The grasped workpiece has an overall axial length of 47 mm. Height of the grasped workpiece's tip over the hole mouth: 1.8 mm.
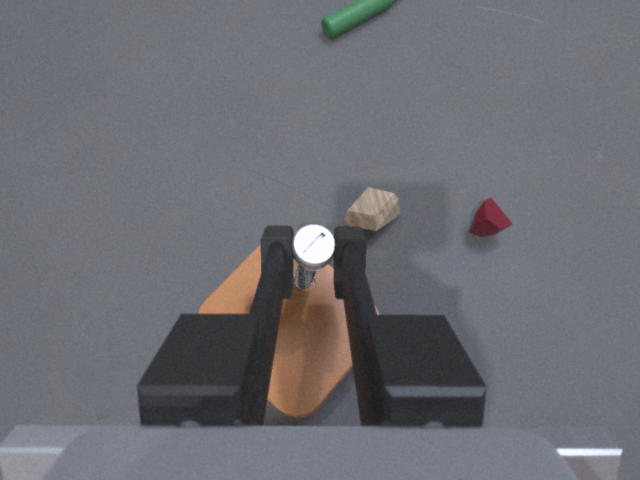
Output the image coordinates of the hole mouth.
[304, 281]
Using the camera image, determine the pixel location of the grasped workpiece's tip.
[303, 280]
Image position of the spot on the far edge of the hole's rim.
[304, 271]
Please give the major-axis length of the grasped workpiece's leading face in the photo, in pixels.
18
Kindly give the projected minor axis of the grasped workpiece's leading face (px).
17
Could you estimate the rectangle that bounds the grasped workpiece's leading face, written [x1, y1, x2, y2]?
[294, 272, 312, 289]
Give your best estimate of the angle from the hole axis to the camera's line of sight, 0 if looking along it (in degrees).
15.8
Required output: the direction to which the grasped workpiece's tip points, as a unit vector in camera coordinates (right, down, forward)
[-0.11, 0.34, 0.93]
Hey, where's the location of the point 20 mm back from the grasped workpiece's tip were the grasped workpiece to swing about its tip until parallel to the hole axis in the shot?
[302, 266]
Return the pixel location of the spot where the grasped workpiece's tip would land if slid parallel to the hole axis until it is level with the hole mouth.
[303, 281]
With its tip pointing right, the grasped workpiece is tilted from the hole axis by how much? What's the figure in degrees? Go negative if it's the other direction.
-5.7
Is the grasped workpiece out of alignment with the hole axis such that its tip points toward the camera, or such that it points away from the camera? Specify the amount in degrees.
0.6 degrees away
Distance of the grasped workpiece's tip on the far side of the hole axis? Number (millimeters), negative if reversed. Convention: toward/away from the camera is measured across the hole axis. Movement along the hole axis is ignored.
-0.2
